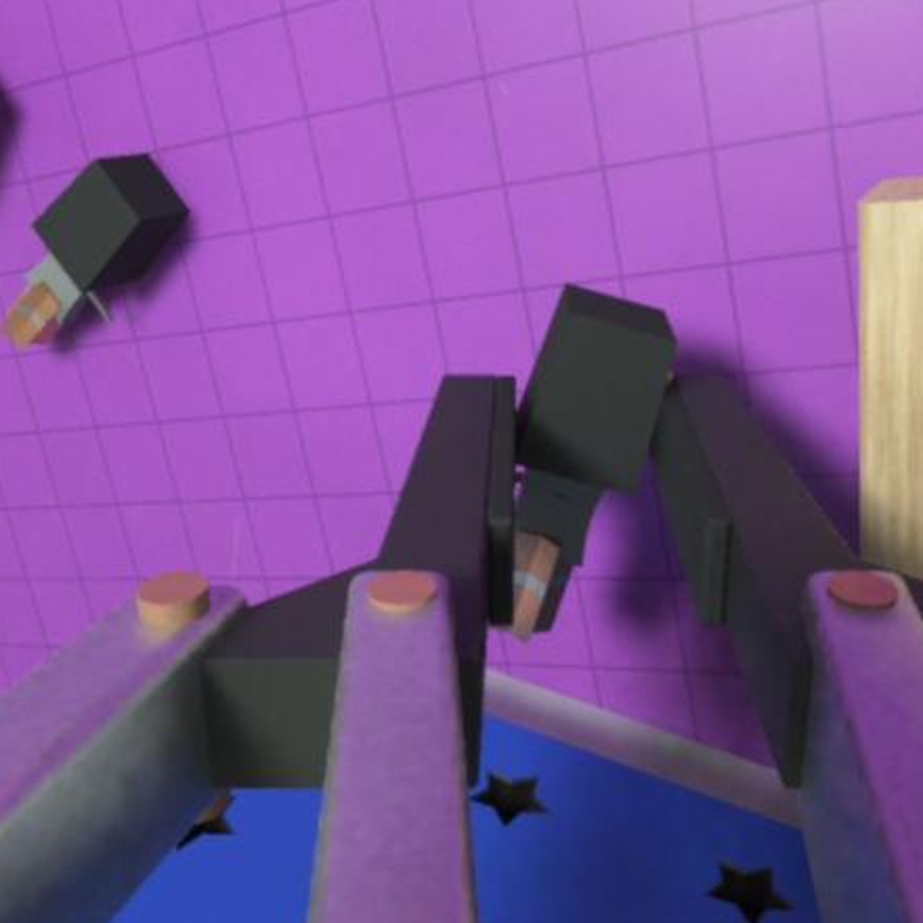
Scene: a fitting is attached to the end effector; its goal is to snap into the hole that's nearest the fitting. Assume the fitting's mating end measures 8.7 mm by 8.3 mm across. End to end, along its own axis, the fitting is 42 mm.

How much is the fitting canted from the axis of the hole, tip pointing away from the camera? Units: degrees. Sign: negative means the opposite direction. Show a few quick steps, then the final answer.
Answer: If it were straight, the fitting would be seen about 58° from end-on
It's seen about 58° from end-on
Its back end leans 58 - 58 = 0°
=> 0

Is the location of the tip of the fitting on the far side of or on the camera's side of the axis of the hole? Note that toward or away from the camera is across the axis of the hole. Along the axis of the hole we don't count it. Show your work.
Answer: Tip at (515, 623), hole at (509, 796)
Gap along the axis ≈ 20.0 mm
Pushed straight in, it lands at (499, 755)
Its miss has a component of 38.9 px away from the camera
Scale that way ≈ 5.27 px/mm
Offset = 38.9 / 5.27 = 7.4 mm
=> Far side

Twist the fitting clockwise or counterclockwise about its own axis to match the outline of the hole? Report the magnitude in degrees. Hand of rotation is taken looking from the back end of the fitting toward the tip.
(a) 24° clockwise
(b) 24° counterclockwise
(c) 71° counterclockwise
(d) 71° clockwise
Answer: a

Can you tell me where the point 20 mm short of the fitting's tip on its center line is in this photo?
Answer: (561, 484)

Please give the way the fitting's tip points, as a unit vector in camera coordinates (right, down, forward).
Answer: [-0.27, 0.90, 0.35]

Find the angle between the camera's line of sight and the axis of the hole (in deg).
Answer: 50

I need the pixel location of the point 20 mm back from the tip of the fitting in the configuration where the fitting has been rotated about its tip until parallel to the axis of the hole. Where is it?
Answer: (533, 477)

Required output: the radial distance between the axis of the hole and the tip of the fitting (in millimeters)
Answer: 7.6
